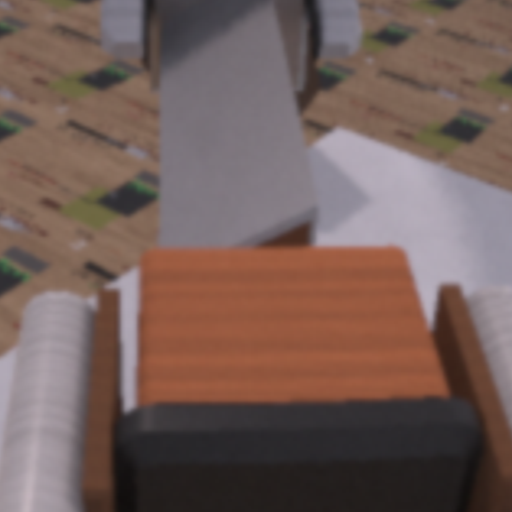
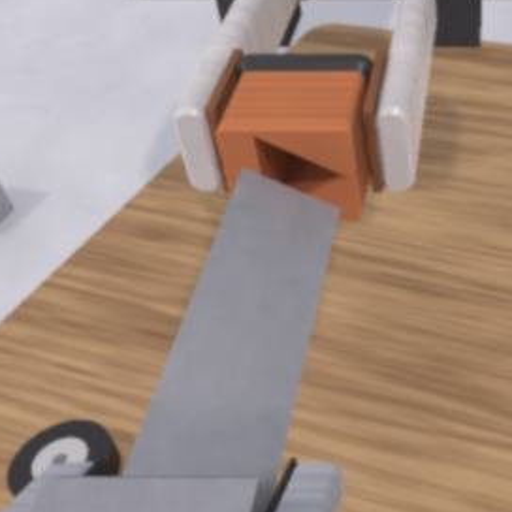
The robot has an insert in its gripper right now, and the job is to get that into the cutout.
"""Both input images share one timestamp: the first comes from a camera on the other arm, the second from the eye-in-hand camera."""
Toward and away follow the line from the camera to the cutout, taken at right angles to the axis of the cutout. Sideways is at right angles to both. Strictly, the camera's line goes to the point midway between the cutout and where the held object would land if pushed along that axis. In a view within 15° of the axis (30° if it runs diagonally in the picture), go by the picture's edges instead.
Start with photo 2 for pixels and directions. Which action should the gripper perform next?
It's lined up and straight, so guide it straight in.

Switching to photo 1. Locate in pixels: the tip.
(261, 283)

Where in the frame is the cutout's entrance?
(269, 335)

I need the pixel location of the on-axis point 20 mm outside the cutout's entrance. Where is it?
(254, 220)

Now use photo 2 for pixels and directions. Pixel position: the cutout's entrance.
(291, 177)

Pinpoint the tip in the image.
(282, 206)

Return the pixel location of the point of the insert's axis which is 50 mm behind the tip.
(212, 429)

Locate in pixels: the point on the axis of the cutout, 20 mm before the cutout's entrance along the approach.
(269, 247)

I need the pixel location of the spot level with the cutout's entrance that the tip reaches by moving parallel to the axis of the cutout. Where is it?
(291, 178)

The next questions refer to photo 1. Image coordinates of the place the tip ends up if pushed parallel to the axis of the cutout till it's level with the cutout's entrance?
(268, 336)

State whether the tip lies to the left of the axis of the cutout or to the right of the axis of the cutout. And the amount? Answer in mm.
left, 0.1 mm

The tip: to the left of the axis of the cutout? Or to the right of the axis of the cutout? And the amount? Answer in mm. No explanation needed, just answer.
left, 0.1 mm
